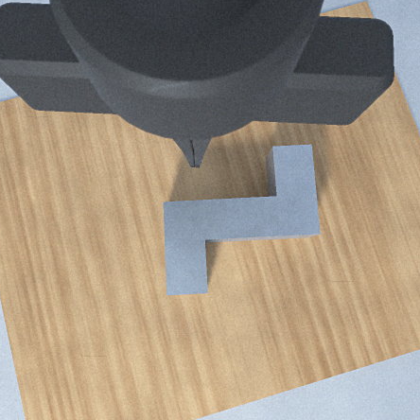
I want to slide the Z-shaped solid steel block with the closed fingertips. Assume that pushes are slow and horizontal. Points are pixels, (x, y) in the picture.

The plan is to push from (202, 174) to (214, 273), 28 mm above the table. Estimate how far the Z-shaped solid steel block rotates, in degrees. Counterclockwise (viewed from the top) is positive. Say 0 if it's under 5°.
43
